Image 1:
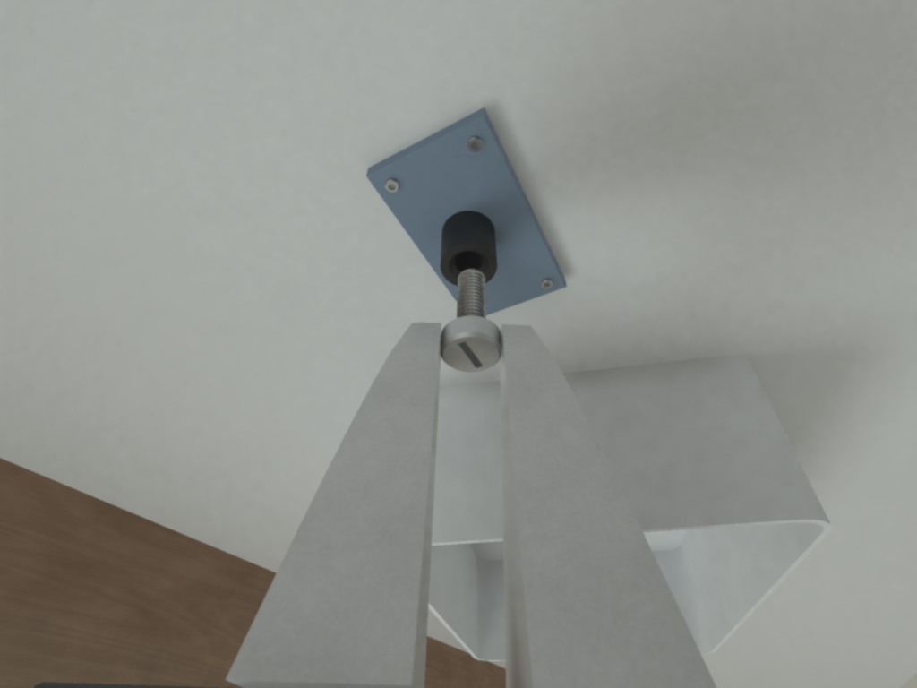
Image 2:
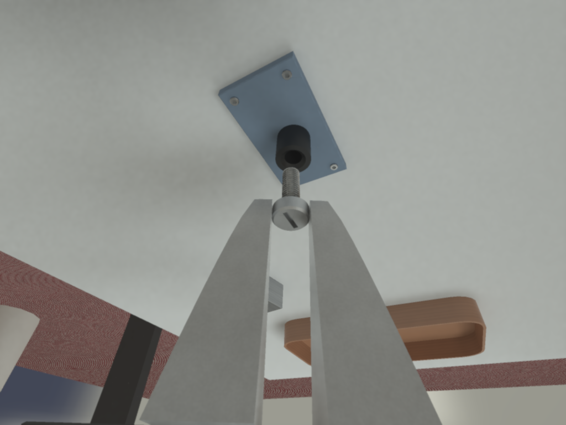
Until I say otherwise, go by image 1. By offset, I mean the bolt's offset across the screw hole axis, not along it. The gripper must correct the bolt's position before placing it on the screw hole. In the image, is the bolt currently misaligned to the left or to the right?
To the right

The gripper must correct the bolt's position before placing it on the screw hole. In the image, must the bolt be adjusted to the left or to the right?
To the left

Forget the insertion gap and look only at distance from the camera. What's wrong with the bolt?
Too close to the camera.

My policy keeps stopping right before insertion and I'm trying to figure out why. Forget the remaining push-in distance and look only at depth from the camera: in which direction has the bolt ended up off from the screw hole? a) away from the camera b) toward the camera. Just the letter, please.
b
